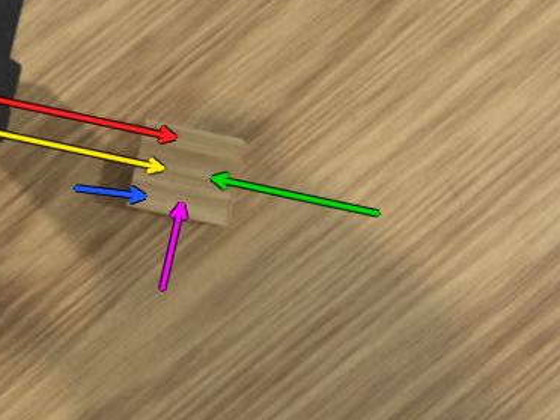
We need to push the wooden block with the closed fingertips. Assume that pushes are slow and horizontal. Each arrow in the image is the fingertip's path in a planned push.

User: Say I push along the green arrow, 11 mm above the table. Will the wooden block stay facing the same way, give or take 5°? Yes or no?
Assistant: Yes
